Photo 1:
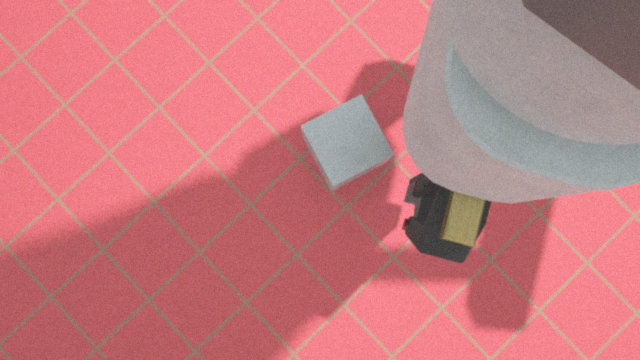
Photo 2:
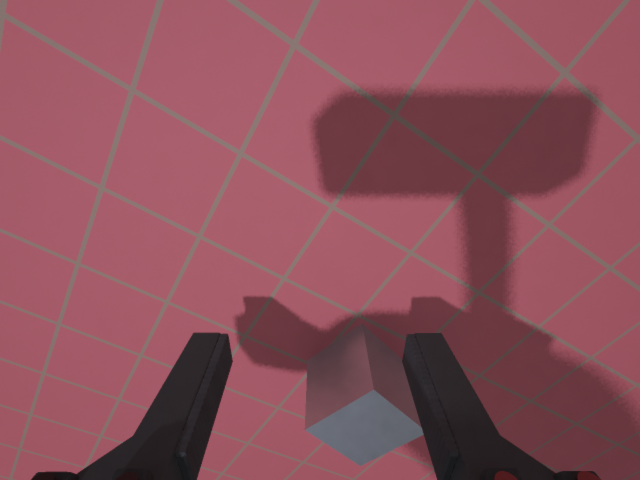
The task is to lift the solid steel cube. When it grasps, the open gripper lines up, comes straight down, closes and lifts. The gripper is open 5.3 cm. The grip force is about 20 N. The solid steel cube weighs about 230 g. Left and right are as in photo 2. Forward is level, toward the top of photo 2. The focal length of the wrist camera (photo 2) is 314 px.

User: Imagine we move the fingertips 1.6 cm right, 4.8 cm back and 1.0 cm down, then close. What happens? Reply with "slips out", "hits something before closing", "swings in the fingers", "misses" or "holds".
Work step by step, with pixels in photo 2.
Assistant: Open fingertips: (293, 414) and (424, 414)
Their height above the table: 1.8 cm
Way in: clear.
The fingers overlap it by 1.3 cm from their tips.
They meet a corner or a slope.
That's too steep for friction to hold.
Answer: slips out

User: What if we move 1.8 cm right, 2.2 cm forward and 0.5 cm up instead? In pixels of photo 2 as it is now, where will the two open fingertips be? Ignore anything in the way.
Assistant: (284, 301) and (488, 301)

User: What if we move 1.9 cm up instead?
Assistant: (212, 403) and (421, 403)
